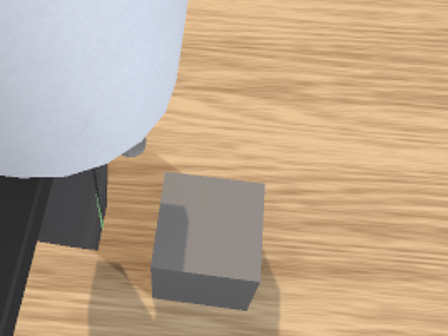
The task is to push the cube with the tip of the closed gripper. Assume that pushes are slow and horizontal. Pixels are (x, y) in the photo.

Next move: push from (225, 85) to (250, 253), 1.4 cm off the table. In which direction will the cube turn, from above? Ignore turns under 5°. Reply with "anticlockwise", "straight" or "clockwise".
clockwise
